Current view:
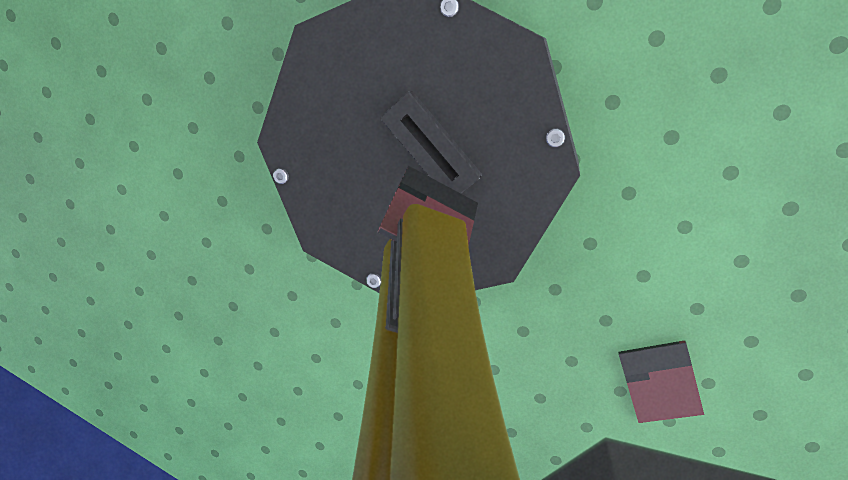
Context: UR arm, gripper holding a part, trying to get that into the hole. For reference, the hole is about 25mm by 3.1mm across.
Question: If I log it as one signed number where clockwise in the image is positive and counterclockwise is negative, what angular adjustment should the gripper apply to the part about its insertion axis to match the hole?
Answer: 18°
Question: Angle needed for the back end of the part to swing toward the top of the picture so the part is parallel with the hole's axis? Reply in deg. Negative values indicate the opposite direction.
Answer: 17
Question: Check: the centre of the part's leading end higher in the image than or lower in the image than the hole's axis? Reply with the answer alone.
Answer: lower
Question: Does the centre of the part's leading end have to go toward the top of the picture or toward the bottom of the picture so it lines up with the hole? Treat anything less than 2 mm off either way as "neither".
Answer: up
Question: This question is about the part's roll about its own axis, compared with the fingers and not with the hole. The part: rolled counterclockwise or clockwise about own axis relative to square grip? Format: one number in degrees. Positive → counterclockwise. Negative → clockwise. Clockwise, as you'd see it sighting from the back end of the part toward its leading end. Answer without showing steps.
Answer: 0
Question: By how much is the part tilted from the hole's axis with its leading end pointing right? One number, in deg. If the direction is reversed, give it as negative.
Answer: -2
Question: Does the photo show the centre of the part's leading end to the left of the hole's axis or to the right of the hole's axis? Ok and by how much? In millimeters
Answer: 5.7 mm right
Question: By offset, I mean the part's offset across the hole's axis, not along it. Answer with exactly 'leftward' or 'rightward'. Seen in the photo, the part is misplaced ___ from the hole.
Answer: rightward
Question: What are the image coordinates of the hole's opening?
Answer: (429, 148)
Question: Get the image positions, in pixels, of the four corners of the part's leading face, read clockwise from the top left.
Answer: (408, 165), (478, 202), (474, 207), (405, 170)
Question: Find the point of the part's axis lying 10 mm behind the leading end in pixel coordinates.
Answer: (436, 204)
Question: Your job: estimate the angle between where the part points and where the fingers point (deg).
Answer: 13
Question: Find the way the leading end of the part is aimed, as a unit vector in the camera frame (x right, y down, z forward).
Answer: [0.20, -0.60, 0.78]
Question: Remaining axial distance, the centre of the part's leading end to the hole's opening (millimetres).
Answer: 7.5 mm
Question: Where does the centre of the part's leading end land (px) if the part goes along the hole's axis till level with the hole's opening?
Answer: (447, 180)
